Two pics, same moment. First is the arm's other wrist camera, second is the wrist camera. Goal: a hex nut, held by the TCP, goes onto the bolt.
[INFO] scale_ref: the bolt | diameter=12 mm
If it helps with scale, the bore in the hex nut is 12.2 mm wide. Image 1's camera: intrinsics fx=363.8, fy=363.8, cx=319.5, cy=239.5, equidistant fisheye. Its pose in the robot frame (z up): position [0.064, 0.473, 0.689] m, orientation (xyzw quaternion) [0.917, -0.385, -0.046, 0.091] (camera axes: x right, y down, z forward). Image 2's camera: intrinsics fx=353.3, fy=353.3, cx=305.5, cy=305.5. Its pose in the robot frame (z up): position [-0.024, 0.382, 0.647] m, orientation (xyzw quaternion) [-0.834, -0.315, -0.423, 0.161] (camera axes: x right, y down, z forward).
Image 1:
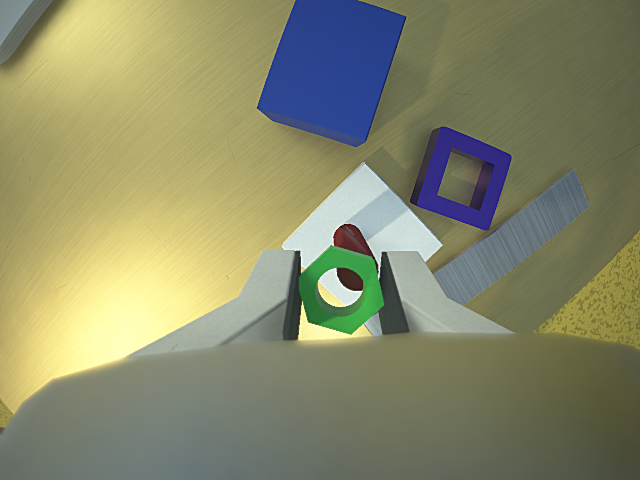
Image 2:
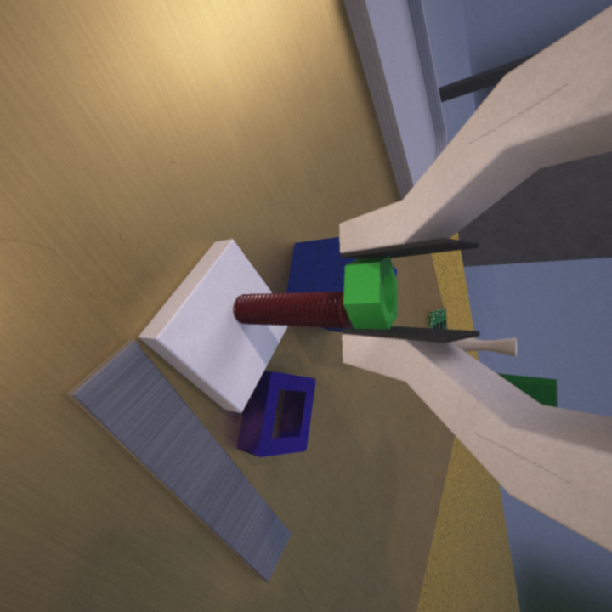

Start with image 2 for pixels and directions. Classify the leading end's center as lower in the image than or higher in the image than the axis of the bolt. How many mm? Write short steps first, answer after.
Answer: Leading end at (355,293), bolt at (350,309)
Gap along the axis ≈ 3.4 mm
Pushed straight on, it lands at (345,294)
Its miss has a component of 15.6 px toward the top of the picture
Scale that way ≈ 3.23 px/mm
Offset = 15.6 / 3.23 = 4.8 mm
=> higher, 4.8 mm

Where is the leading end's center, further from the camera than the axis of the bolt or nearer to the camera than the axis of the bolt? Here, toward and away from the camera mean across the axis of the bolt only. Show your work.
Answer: Image 2: leading end at (355,293), bolt at (350,309)
Image 1: leading end at (340,284), bolt at (358,272)
Let g be the gap along the axis, d the offset away from image 2's camera, and s the offset downward in image 2
s ≈ -4.8 mm
In image 2 it looks 1.6 mm out along the axis: 0.87 g + 0.49 d + 0.01 s = 1.6
In image 1 it looks 1.9 mm out along the axis: 0.3 g - 0.9 d + 0.32 s = 1.9
Solving: g = 3.4 mm, d = -2.7 mm
=> nearer

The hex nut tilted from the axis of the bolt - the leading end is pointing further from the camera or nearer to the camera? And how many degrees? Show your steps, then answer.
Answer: If it were straight, the hex nut would be seen about 62° from end-on
It's seen about 70° from end-on
Its back end leans 70 - 62 = 8° further from the camera, so its leading end points nearer to the camera
=> nearer, 8°
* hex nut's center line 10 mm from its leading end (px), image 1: (340,292)
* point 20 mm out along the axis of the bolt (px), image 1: (365,297)
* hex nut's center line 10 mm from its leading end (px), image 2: (388,291)
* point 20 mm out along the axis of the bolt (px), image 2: (413,310)
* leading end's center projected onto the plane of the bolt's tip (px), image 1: (340,280)
